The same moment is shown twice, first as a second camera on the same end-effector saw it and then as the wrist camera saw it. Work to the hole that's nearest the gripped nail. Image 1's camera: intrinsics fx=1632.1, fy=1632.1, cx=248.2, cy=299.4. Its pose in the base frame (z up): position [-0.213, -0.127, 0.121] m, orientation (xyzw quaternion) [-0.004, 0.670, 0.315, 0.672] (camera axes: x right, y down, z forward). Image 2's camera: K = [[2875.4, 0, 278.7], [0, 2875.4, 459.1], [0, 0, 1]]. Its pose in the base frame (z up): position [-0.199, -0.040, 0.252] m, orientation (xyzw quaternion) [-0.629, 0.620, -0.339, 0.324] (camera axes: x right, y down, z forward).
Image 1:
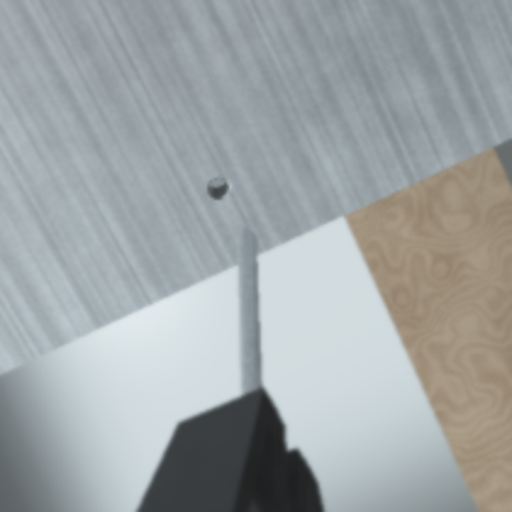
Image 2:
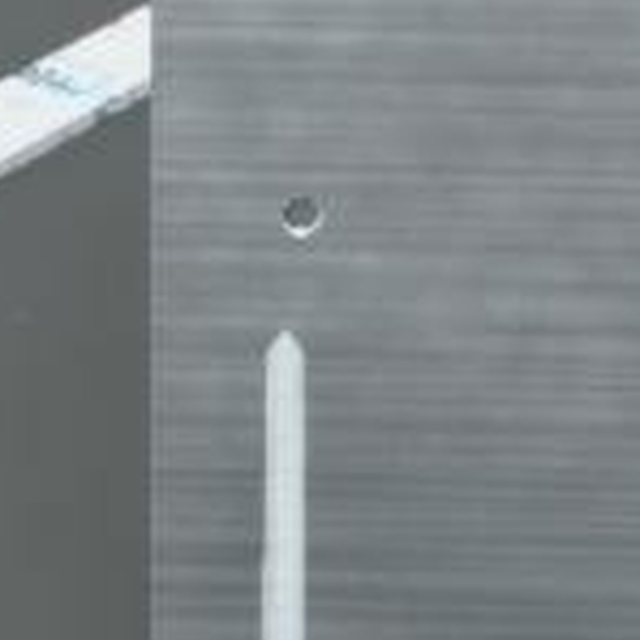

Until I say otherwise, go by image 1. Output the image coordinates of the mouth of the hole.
[218, 188]
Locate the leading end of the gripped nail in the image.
[246, 226]
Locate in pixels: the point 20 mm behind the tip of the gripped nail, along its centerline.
[248, 297]
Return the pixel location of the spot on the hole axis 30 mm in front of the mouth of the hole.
[238, 278]
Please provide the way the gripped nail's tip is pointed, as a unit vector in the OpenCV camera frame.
[-0.01, -0.47, 0.88]
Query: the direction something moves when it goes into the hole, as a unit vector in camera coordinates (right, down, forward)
[-0.10, -0.43, 0.90]
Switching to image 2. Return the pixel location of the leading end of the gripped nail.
[285, 333]
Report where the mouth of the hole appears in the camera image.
[300, 215]
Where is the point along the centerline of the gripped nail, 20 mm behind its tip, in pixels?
[283, 461]
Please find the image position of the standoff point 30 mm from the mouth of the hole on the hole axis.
[302, 425]
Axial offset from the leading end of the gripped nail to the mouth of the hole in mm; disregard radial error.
13.9 mm
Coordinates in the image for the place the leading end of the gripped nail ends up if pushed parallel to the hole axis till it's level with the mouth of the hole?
[285, 241]
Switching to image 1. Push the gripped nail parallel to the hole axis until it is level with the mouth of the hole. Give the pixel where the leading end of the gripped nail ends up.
[237, 188]
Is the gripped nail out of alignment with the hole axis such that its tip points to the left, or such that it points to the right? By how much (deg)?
5.2° right
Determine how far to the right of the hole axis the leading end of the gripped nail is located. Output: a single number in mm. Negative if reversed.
2.5
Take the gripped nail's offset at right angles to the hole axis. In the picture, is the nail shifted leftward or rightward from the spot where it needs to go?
It's shifted rightward.
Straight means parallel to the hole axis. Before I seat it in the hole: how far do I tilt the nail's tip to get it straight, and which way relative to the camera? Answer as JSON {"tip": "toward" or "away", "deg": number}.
{"tip": "away", "deg": 1.6}
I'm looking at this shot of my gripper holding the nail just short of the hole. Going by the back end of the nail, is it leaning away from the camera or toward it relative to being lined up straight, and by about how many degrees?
Away from the camera, 1.6°
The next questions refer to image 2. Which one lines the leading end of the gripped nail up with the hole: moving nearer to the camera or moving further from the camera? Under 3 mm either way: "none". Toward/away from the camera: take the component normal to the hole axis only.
none
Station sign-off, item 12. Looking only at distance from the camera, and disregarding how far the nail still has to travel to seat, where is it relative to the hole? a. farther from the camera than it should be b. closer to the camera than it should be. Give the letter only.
a
